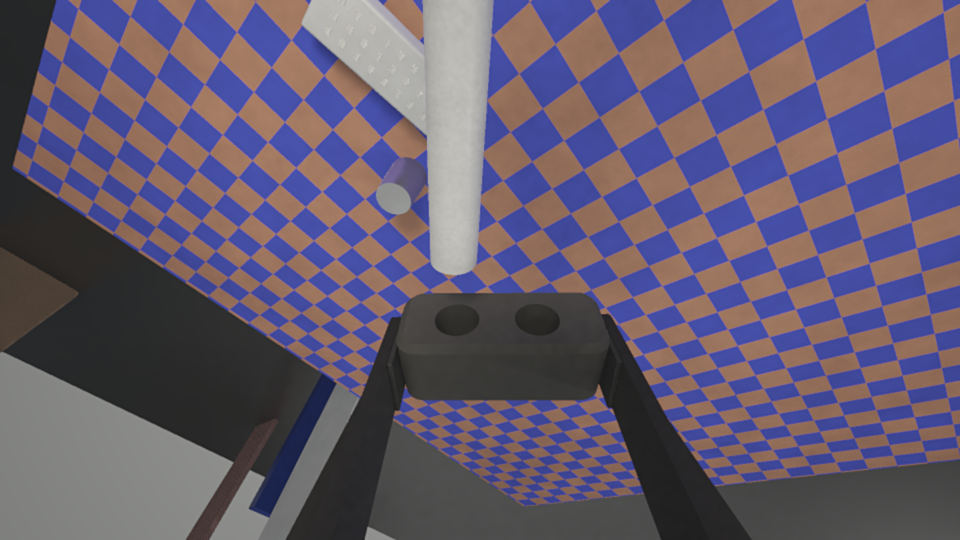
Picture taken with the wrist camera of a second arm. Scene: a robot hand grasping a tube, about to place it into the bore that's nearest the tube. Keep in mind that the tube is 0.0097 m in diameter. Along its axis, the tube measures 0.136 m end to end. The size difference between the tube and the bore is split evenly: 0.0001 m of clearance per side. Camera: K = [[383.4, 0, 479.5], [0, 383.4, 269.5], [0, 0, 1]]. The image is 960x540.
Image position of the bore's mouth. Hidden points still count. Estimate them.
(457, 319)
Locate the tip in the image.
(453, 260)
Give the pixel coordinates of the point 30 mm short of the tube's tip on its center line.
(456, 113)
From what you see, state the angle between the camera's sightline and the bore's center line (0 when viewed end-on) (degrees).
46°
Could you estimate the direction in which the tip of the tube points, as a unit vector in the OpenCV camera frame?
[-0.06, 0.78, 0.63]
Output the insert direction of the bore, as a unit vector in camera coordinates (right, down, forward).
[0.02, 0.80, 0.61]
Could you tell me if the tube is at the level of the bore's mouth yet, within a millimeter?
No
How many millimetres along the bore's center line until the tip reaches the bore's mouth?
13.2 mm
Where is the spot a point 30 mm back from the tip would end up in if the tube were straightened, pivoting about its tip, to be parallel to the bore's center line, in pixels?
(442, 111)
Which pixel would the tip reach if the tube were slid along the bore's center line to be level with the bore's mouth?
(457, 306)
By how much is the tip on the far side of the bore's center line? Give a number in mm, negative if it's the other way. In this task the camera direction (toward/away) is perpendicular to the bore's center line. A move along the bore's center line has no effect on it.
+4.3
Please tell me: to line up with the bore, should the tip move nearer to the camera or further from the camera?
Nearer
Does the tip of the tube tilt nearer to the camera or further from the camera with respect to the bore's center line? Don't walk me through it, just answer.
Further
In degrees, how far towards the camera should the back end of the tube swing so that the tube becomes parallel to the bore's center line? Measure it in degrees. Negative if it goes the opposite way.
-2
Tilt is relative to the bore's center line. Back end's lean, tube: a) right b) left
a
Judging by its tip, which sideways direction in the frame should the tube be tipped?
Right
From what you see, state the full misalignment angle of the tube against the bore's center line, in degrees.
5°
